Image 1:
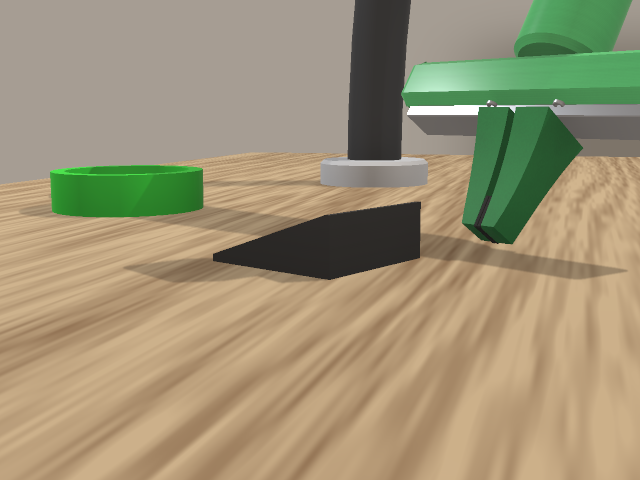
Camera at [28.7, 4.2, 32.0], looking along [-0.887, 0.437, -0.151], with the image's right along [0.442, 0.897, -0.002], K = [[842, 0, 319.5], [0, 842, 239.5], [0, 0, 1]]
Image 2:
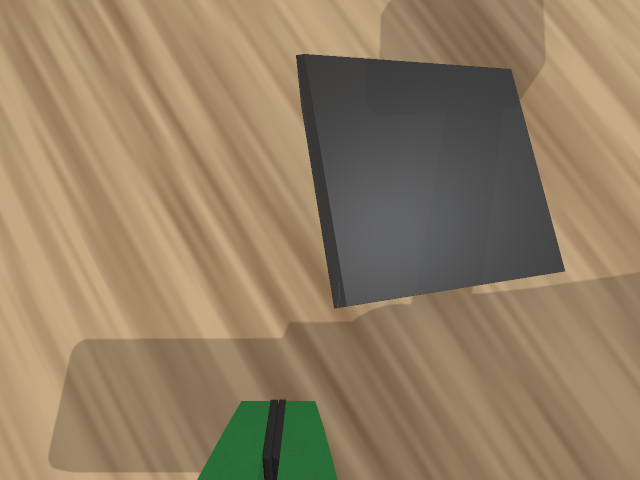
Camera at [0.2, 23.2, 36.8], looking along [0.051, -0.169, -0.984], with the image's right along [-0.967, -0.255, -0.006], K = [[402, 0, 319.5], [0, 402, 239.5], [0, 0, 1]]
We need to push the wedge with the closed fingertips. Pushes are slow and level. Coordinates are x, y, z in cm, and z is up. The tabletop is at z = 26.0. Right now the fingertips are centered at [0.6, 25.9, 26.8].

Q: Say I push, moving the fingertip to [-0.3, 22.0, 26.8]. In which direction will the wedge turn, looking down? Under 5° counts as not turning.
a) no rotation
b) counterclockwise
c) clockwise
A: a

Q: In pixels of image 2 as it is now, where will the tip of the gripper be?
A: [357, 272]
